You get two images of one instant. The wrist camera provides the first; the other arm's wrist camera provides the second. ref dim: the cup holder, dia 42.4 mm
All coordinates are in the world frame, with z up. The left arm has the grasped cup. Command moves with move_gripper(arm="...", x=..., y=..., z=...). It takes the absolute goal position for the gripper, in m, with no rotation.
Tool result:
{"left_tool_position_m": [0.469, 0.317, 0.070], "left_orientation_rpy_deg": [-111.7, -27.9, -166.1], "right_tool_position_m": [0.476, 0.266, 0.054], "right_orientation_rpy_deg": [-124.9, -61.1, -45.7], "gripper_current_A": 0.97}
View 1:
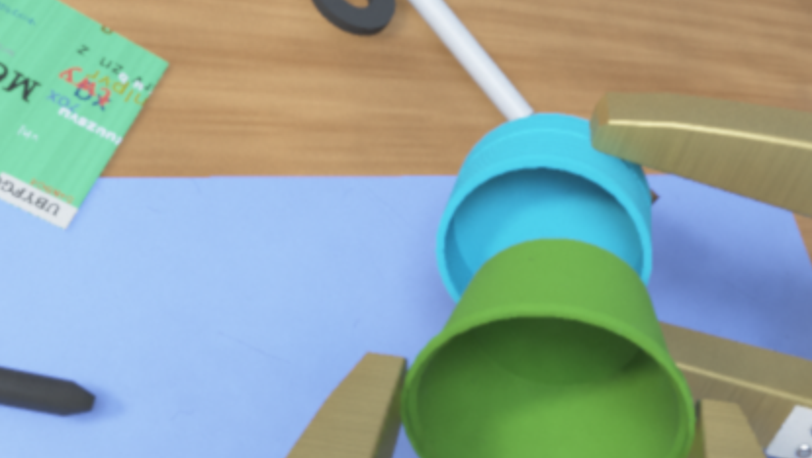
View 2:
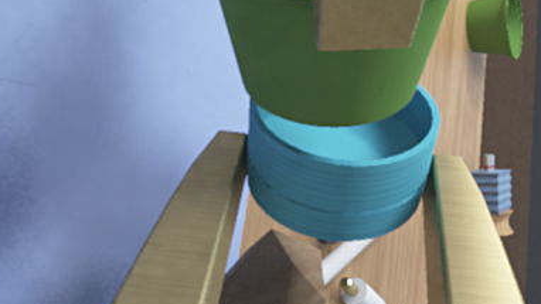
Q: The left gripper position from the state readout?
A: [0.469, 0.317, 0.070]
